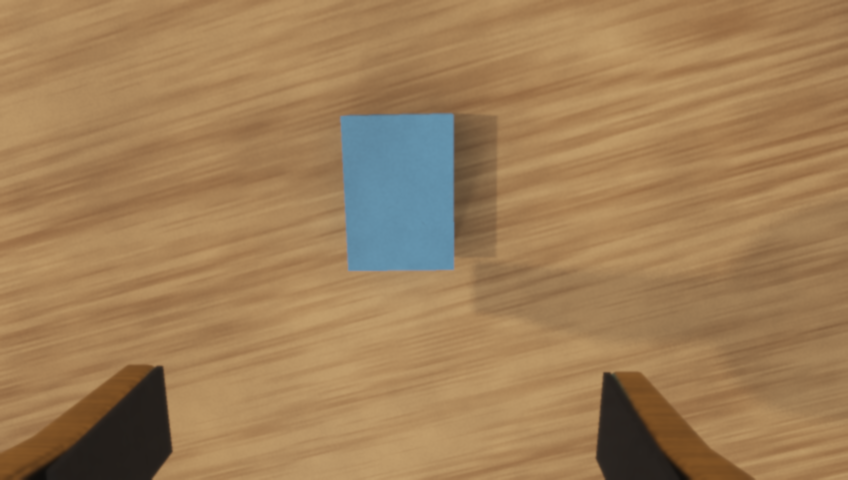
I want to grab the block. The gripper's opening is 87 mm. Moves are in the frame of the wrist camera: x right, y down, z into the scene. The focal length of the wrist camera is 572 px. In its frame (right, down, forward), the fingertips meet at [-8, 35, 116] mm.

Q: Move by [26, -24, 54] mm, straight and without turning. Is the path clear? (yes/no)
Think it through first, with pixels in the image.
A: Path of the gripper's tip: [382, 412] to [482, 275]
Height above the table: 105 mm to 46 mm
Nothing is in the way.
Answer: yes

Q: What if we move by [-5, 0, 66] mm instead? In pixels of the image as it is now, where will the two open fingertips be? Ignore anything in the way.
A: [244, 347] and [517, 351]

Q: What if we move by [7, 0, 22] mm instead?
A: [239, 382] and [600, 387]

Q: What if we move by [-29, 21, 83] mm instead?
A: [193, 399] and [442, 403]

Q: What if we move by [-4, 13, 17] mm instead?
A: [182, 443] and [557, 449]
